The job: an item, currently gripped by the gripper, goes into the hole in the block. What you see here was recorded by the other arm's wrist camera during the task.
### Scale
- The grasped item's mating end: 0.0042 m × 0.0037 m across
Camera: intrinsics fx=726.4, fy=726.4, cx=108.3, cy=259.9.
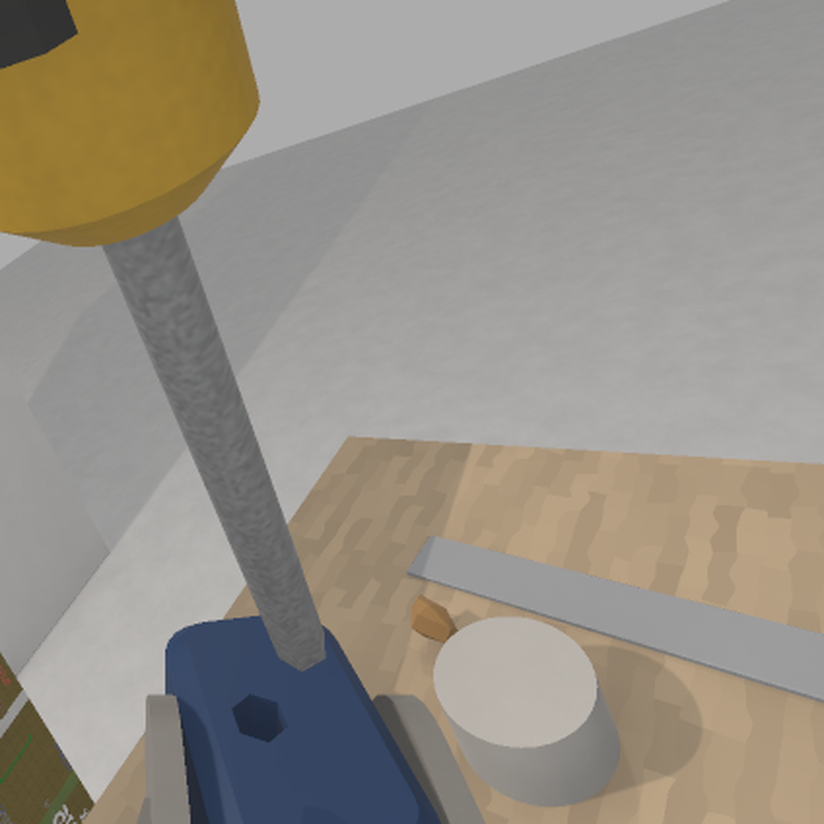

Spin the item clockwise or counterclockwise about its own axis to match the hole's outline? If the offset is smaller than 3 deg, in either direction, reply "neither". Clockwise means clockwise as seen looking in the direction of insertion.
Counterclockwise
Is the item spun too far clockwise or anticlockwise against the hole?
clockwise
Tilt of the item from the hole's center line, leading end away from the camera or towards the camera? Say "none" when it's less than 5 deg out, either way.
Away
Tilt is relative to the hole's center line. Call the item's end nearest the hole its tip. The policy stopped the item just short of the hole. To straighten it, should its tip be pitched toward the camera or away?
Its tip should be pitched toward the camera.
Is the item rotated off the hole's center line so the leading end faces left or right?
Right
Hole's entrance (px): [259, 717]
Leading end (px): [302, 646]
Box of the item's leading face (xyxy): [279, 622, 325, 671]
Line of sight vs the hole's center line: 43.3 deg
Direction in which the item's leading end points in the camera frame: [0.34, 0.79, 0.51]
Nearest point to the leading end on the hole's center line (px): [262, 643]
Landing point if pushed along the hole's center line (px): [297, 721]
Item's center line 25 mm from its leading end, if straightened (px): [320, 360]
